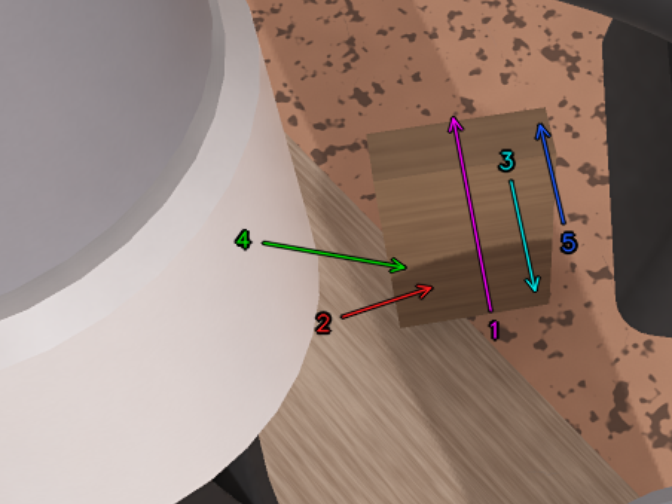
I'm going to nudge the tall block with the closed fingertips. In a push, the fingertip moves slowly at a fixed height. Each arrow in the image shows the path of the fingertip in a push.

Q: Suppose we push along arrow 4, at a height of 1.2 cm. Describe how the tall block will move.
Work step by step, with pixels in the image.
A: The push goes from (263, 242) to (403, 267).
In the image, it goes mostly right.
The center of mass is at (466, 227). Projected to the push's height, it's at (470, 278).
The push's line passes through the center of mass.
Pushing right, through the center of mass, slides it with almost no turn.
Answer: It slides along with almost no turn.
